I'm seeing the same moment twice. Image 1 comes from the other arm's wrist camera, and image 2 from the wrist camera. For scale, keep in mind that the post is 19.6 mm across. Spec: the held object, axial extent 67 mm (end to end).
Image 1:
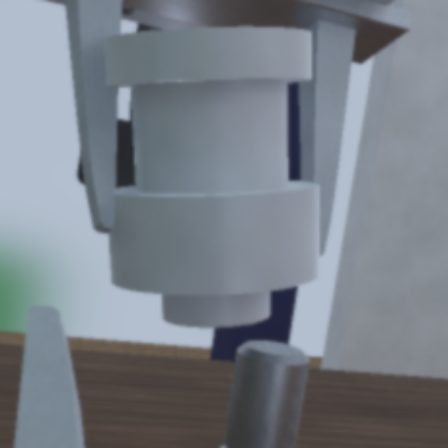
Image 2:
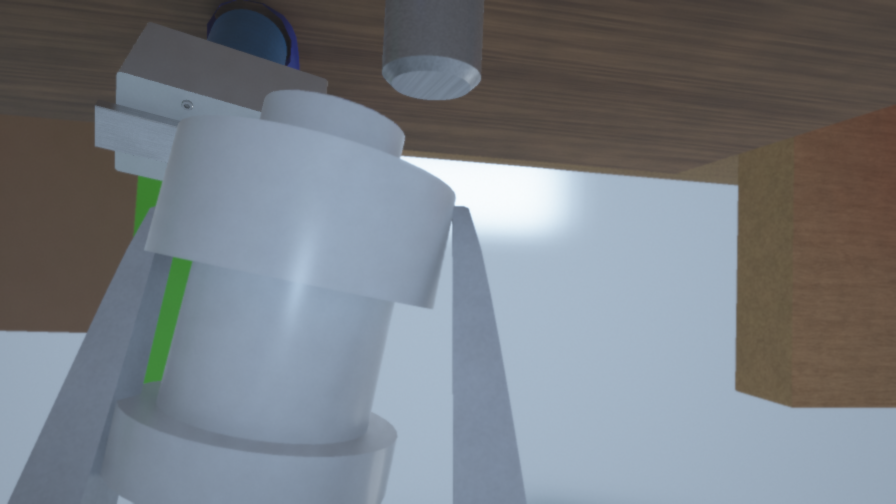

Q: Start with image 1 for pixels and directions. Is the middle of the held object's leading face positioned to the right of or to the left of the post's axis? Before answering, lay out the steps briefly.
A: Leading end at [216, 316], post at [274, 347]
Gap along the axis ≈ 7.7 mm
Pushed straight on, it lands at [212, 345]
Its miss has a component of 62.1 px to the left
Scale that way ≈ 3.81 px/mm
Offset = 62.1 / 3.81 = 16.3 mm
Final answer: left
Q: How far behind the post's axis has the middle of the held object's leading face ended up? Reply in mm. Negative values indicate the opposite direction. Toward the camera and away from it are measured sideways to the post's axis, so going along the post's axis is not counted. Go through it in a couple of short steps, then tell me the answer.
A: Image 1: leading end at [216, 316], post at [274, 347]
Image 2: leading end at [336, 120], post at [431, 86]
Let g be the gap along the axis, d the offset away from image 1's camera, and s the offset to the right in image 1
s ≈ -16.3 mm
In image 1 it looks 5.7 mm out along the axis: 0.98 g + 0.21 d + 0.01 s = 5.7
In image 2 it looks 7.5 mm out along the axis: 0.94 g - 0.32 d + 0.14 s = 7.5
Solving: g = 7.7 mm, d = -8.0 mm
Final answer: -8.0
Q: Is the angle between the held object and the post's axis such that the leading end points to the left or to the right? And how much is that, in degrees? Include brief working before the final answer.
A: Leading end at [216, 316]
50 mm back along its center line: [209, 113]
If it were straight, that would be at [243, 115]
The difference has a component of 33.8 px to the left
At about 4.13 px/mm, that's 33.8 / 4.13 = 8.2 mm
Its rear end leans asin(8.2 / 50) = 9° that way, so its leading end points to the right
Final answer: 9° right
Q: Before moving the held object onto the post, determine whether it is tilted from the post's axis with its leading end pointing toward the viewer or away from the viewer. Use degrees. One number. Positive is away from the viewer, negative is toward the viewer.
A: 1
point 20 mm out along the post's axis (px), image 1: [286, 273]
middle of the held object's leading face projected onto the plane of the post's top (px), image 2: [338, 82]
